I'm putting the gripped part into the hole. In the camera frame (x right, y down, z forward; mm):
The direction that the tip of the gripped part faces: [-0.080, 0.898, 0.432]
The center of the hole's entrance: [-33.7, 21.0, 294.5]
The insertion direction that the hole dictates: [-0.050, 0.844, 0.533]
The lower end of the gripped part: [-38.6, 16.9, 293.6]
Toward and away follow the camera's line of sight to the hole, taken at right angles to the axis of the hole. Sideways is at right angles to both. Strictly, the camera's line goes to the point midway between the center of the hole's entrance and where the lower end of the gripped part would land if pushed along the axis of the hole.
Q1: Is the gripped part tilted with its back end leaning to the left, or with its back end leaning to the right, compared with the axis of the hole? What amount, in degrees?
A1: Right, 2°
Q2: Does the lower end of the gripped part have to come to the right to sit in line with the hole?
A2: Yes
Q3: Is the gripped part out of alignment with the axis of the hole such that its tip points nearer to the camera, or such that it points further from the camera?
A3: Nearer
